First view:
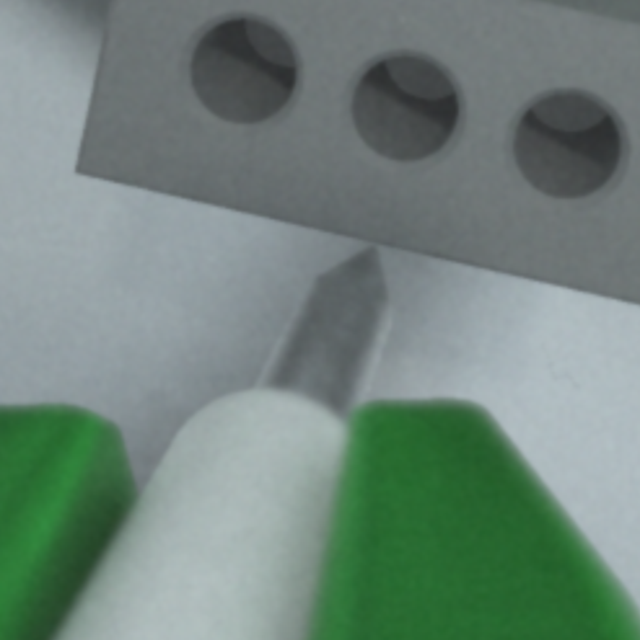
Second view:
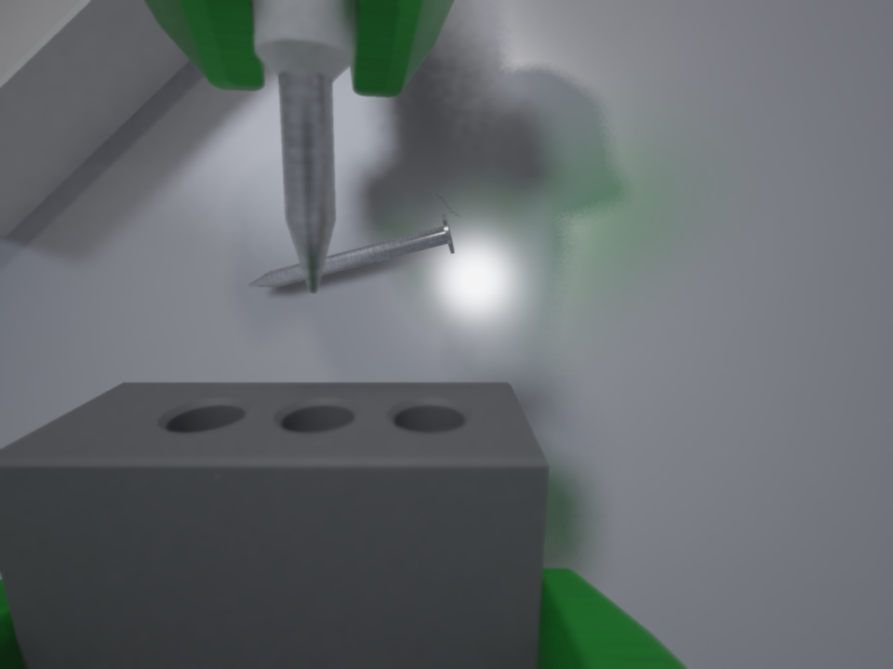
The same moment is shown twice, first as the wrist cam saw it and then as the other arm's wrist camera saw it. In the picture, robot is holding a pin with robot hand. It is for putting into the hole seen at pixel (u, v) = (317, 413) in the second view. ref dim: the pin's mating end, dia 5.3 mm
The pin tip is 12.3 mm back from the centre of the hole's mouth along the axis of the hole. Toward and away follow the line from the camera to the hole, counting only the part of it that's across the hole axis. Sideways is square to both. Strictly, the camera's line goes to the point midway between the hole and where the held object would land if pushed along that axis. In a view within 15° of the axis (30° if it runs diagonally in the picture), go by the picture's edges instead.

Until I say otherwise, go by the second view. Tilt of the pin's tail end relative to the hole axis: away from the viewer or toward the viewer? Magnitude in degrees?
1° away

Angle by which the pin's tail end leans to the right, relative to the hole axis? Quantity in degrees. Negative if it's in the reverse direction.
1

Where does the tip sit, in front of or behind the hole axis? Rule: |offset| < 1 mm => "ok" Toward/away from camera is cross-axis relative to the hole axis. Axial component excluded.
Behind

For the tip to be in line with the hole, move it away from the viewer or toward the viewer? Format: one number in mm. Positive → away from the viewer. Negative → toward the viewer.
-4.8

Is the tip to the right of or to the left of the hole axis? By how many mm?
0.3 mm right

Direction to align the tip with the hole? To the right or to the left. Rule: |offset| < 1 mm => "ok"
ok
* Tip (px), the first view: (372, 251)
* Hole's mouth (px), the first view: (403, 111)
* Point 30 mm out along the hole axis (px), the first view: (311, 310)
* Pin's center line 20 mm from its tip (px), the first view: (289, 442)
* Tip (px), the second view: (313, 292)
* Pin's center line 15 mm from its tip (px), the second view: (308, 149)
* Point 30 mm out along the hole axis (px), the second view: (299, 111)
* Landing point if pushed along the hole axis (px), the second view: (319, 396)
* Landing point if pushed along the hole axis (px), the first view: (401, 178)
